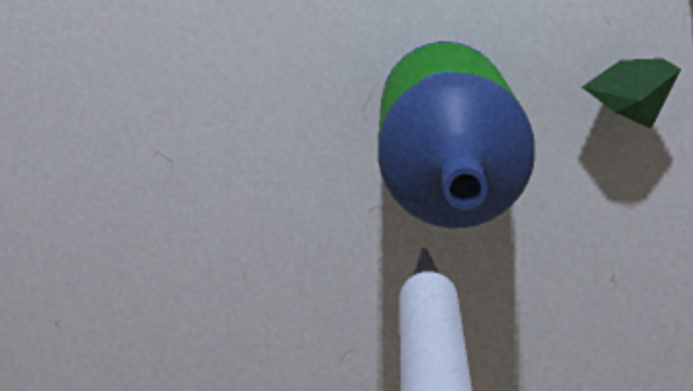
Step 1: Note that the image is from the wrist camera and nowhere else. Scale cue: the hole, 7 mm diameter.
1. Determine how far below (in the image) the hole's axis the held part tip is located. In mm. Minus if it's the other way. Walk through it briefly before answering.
Leading end at (424, 251), hole at (465, 189)
Gap along the axis ≈ 63.1 mm
Pushed straight in, it lands at (417, 163)
Its miss has a component of 25.7 px toward the top of the picture
Scale that way ≈ 4.43 px/mm
Offset = 25.7 / 4.43 = 5.8 mm
Answer: -5.8
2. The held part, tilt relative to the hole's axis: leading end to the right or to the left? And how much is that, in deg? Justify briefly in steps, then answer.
Leading end at (424, 251)
30 mm back along its center line: (430, 325)
If it were straight, that would be at (430, 318)
The difference has a component of 0.7 px to the right
At about 7.36 px/mm, that's 0.7 / 7.36 = 0.1 mm
Its rear end leans asin(0.1 / 30) = 0° that way
Answer: 0°
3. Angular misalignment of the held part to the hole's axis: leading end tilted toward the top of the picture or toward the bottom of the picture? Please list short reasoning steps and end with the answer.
Leading end at (424, 251)
30 mm back along its center line: (430, 325)
If it were straight, that would be at (430, 318)
The difference has a component of 7.5 px toward the bottom of the picture
At about 6.95 px/mm, that's 7.5 / 6.95 = 1.1 mm
Its rear end leans asin(1.1 / 30) = 2° that way, so its leading end points toward the top of the picture
Answer: Up
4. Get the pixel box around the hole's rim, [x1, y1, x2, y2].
[449, 173, 481, 204]
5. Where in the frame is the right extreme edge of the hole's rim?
(481, 189)
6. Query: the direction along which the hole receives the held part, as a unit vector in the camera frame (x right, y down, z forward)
[0.01, -0.22, 0.98]
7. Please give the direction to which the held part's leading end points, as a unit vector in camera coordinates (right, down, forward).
[0.01, -0.25, 0.97]
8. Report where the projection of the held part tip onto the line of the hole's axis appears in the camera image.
(489, 285)
